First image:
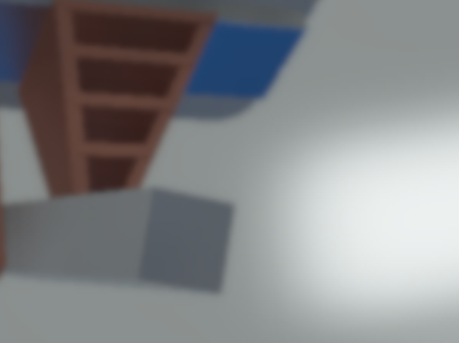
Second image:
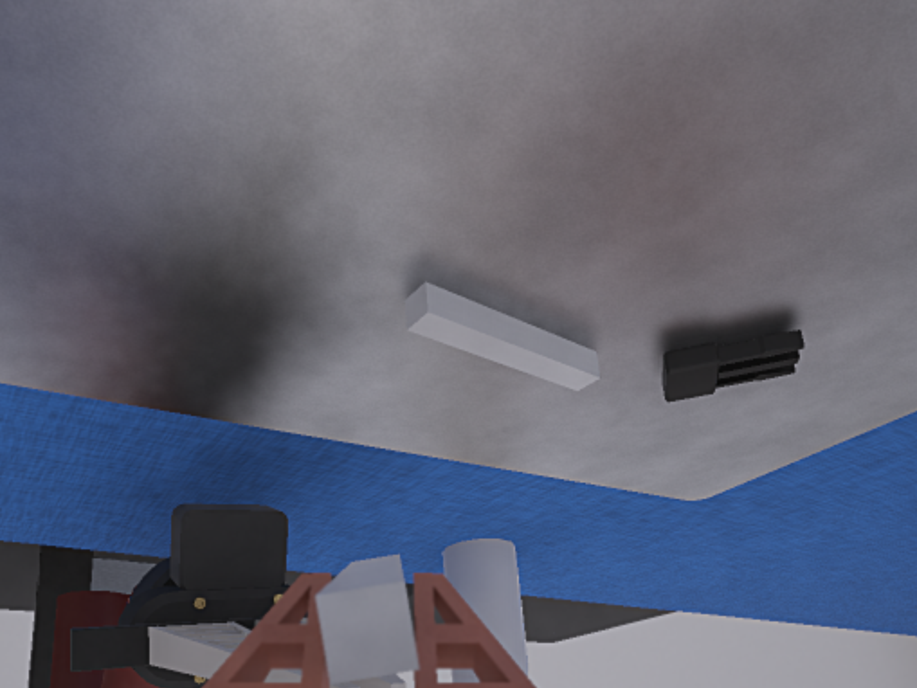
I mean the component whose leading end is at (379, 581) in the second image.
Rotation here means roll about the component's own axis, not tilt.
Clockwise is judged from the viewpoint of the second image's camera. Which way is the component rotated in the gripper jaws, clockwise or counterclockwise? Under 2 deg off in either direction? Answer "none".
Counterclockwise
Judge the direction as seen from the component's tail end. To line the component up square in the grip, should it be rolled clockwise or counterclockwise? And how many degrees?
Clockwise, 9.5 deg
